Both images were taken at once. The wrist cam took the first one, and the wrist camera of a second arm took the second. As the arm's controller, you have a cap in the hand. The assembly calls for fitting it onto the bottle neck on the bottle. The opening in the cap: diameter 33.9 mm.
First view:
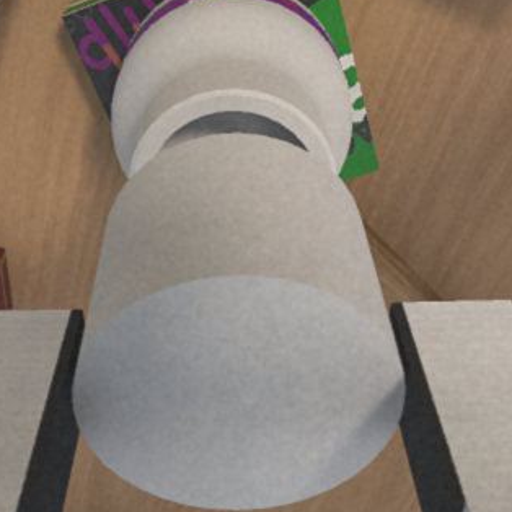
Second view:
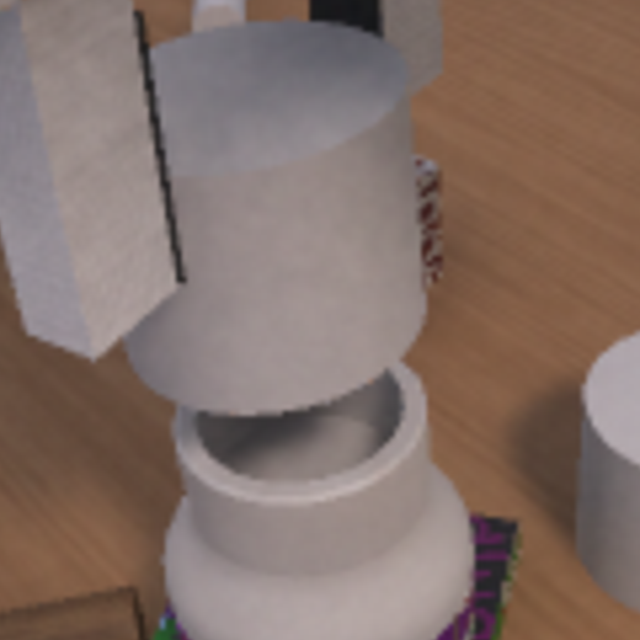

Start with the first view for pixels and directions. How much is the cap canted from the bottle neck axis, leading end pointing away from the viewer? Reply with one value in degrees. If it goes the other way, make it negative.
-2
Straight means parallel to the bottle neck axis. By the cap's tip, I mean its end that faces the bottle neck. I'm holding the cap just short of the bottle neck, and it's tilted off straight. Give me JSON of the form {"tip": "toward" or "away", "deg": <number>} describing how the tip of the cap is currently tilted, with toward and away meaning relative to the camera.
{"tip": "toward", "deg": 2}
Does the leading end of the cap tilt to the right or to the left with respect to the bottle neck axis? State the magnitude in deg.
0 degrees
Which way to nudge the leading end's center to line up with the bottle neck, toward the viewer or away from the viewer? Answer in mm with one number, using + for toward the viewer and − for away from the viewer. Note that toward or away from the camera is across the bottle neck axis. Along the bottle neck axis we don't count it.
+2
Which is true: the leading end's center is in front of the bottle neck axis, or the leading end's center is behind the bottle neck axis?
behind
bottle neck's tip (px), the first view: (233, 194)
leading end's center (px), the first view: (234, 253)
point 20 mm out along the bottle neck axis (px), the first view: (234, 263)
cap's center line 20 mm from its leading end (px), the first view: (237, 344)
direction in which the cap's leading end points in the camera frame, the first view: [-0.02, -0.66, 0.75]
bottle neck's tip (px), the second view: (299, 409)
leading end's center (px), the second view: (275, 317)
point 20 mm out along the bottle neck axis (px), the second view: (283, 282)
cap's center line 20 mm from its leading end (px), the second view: (251, 176)
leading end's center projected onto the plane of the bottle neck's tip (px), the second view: (286, 404)
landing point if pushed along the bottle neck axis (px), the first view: (233, 206)
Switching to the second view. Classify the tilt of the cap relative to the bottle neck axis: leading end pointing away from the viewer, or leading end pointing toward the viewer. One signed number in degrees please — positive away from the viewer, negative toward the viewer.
-1
